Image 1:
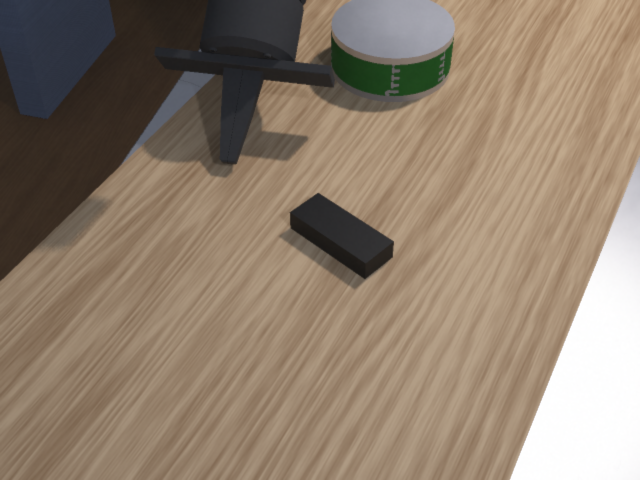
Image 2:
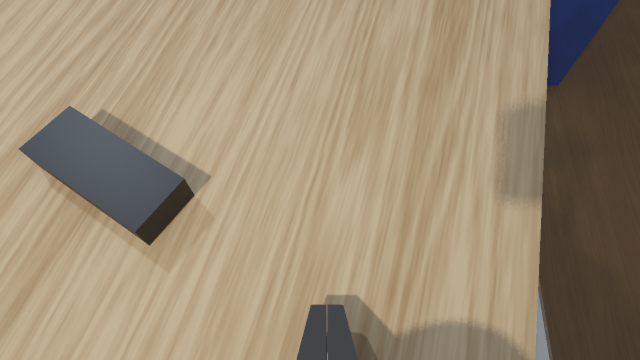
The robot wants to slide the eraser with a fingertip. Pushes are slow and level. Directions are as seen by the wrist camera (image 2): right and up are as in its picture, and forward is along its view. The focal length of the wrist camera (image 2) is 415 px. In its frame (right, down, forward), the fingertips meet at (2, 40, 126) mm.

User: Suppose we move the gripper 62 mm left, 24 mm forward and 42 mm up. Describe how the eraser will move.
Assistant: It slides, and turns counterclockwise by about 10° (seen from above).

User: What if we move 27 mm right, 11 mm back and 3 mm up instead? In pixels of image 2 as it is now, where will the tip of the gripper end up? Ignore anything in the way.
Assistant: (426, 312)

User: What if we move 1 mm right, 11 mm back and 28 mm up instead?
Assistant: (332, 220)

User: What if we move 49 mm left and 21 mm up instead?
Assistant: (167, 241)
